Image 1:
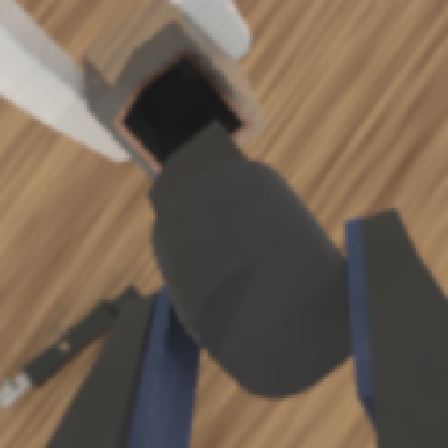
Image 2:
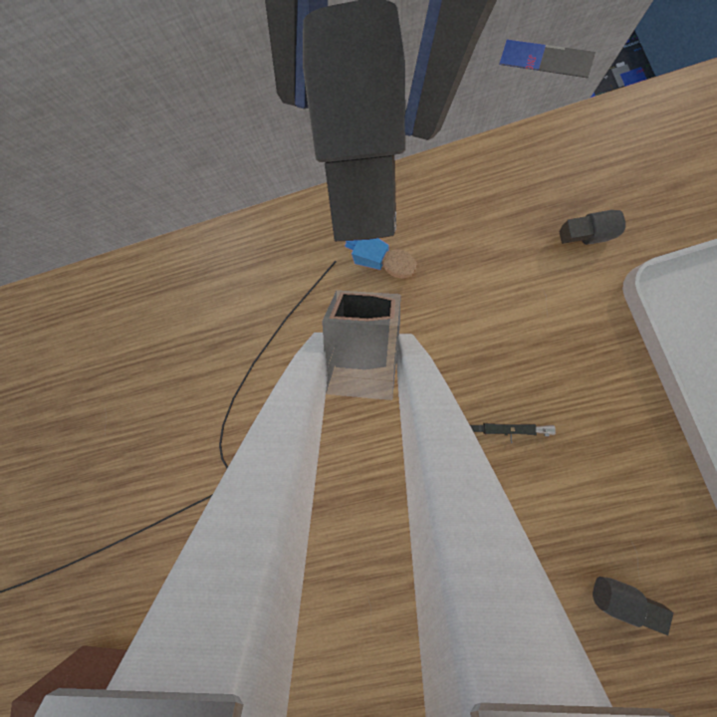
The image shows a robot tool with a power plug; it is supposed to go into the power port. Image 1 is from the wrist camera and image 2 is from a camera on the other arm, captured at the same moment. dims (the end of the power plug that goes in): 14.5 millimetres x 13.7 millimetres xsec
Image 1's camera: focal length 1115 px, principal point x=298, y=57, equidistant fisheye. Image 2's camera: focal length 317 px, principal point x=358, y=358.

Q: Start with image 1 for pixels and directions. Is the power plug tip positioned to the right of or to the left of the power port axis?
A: right
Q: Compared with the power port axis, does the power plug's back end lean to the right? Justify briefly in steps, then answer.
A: Tip at x=207, y=187
30 mm back along its center line: x=267, y=294
If it were straight, that would be at x=244, y=311
The difference has a component of 27.0 px to the right
At about 8.87 px/mm, that's 27.0 / 8.87 = 3.0 mm
Its back end leans asin(3.0 / 30) = 6° that way, so its tip points to the left
=> yes
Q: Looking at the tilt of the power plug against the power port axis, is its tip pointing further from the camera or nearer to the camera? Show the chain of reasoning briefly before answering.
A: Tip at x=207, y=187
30 mm back along its center line: x=267, y=294
If it were straight, that would be at x=244, y=311
The difference has a component of 8.4 px nearer to the camera
At about 7.17 px/mm, that's 8.4 / 7.17 = 1.2 mm
Its back end leans asin(1.2 / 30) = 2° that way, so its tip points further from the camera
=> further
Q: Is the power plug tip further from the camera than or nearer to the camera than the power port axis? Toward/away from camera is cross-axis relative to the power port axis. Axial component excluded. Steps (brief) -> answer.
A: Image 1: tip at x=207, y=187, power port at x=179, y=118
Image 2: tip at x=367, y=233, power port at x=364, y=306
Let g be the gap along the axis, d the offset away from image 1's camera, and s the offset to the right in image 1
s ≈ 1.2 mm
In image 1 it looks 10.0 mm out along the axis: 0.43 g + 0.9 d - 0.01 s = 10.0
In image 2 it looks 17.7 mm out along the axis: 0.91 g + 0.37 d + 0.2 s = 17.7
Solving: g = 18.2 mm, d = 2.4 mm
=> further
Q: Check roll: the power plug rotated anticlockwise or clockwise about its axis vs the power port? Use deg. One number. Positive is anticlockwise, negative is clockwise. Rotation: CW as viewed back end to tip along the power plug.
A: -2
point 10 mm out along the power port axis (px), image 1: x=187, y=147
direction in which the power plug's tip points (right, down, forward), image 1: [-0.30, -0.30, 0.91]
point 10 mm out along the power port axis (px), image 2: x=365, y=269
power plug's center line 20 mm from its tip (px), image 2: x=360, y=133
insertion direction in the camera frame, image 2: [-0.02, 0.83, 0.56]
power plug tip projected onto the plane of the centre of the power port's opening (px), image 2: x=365, y=302
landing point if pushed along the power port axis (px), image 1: x=190, y=130
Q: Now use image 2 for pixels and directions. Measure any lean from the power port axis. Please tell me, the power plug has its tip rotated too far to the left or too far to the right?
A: Too far to the right.
